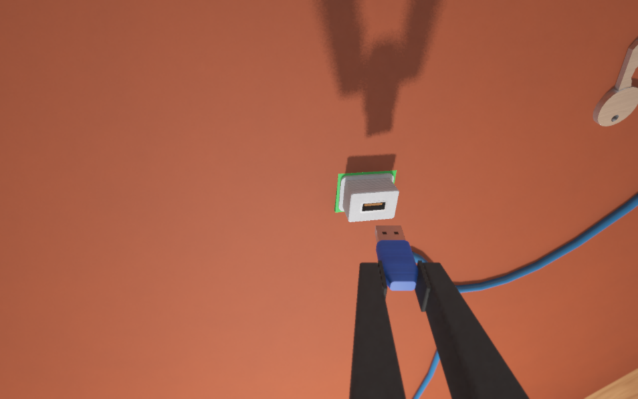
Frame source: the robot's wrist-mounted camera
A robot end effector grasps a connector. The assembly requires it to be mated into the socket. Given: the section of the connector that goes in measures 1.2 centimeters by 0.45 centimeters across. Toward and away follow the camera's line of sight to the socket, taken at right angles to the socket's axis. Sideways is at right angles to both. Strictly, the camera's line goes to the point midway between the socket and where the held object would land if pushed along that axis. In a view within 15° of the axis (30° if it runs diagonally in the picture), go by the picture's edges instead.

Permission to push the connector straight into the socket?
No. Tilt the connector's tail end 9° to the right and 6° away from the viewer, pivoting on its tip. Twist it 2° clockwise, as seen from its tail end. Move the connector 0.6 mm to the left and 1.0 mm away from the viewer. Then slide it straight in.

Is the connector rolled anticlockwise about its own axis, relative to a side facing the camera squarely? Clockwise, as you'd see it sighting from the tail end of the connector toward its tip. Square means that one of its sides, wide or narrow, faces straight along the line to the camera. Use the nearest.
no

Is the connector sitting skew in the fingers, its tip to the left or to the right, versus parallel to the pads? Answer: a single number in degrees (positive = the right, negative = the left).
0

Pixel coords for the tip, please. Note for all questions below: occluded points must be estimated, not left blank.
(387, 229)

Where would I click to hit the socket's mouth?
(373, 206)

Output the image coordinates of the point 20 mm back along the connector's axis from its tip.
(395, 258)

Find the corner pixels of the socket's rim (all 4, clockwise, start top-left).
(362, 203), (385, 201), (384, 209), (361, 211)

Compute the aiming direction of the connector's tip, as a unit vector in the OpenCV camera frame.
[0.00, -0.55, 0.83]

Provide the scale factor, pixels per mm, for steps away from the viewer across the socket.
1.5

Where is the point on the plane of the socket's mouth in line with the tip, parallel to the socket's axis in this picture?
(373, 204)

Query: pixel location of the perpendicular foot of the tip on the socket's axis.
(387, 231)

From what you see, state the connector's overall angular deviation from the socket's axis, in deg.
11°
